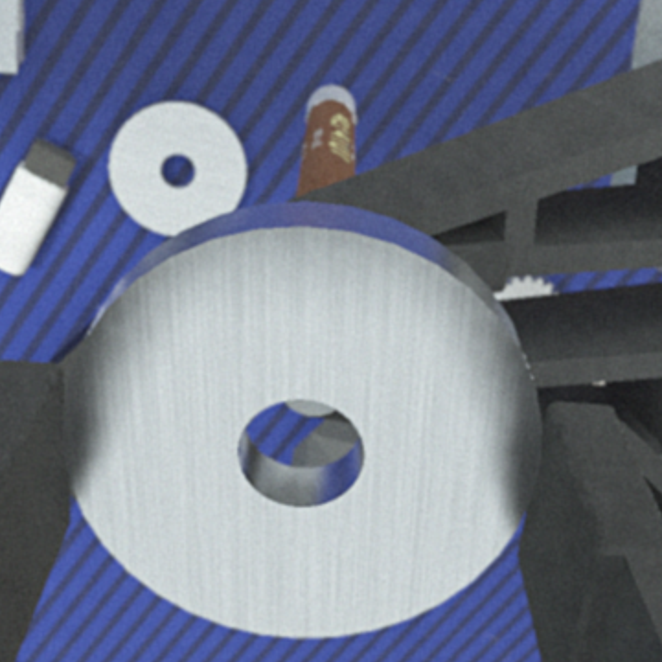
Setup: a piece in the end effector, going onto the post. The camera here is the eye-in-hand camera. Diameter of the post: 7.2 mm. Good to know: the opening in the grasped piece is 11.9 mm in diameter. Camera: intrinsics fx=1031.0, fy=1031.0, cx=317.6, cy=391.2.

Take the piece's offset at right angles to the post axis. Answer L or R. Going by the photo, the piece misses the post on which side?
L

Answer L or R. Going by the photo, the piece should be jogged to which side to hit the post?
R

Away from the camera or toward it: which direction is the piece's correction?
Toward the camera.
